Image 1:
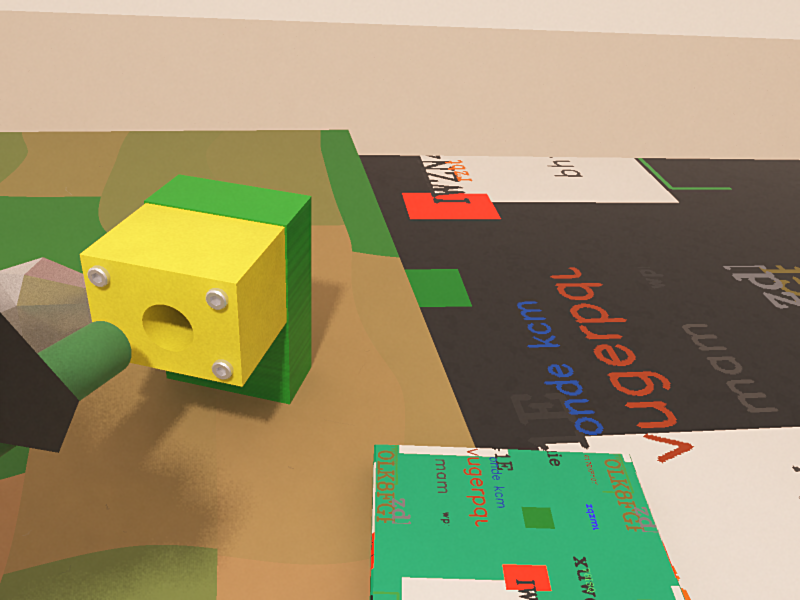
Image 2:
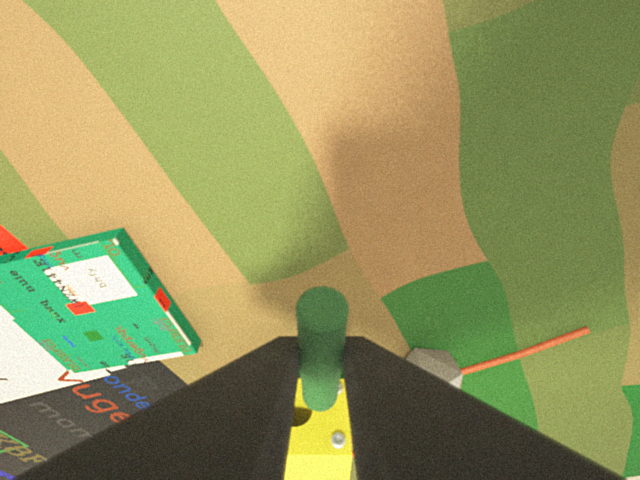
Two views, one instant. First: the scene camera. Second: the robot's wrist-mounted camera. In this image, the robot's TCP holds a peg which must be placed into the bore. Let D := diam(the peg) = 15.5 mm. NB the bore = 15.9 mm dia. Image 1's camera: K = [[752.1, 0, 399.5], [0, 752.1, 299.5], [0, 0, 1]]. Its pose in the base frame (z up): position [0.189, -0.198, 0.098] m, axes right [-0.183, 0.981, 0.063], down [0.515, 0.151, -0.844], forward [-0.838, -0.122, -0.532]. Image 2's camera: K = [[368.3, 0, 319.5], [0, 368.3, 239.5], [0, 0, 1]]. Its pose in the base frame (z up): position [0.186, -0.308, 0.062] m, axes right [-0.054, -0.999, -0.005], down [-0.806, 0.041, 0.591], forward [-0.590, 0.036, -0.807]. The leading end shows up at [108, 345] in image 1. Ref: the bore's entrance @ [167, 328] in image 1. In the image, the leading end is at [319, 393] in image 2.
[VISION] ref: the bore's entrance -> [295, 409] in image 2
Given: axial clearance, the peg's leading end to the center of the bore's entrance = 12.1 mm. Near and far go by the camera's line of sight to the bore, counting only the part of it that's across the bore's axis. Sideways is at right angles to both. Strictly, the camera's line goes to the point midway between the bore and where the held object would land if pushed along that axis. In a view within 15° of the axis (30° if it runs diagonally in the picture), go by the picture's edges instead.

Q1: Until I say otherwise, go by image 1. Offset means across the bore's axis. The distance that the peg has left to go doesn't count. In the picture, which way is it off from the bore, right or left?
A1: left
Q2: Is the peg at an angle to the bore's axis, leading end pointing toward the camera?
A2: no
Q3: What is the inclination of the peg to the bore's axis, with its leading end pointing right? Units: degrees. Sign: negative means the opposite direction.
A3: +8.2
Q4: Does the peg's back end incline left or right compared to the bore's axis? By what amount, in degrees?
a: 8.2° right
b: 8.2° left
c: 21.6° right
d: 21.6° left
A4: b
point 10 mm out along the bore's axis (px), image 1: [149, 347]
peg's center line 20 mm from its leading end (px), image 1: [62, 375]
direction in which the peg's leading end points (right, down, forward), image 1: [0.23, -0.31, 0.92]
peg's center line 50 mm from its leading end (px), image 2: [321, 341]
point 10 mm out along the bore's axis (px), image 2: [294, 397]
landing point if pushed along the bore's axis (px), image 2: [319, 408]
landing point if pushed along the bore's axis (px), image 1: [132, 322]
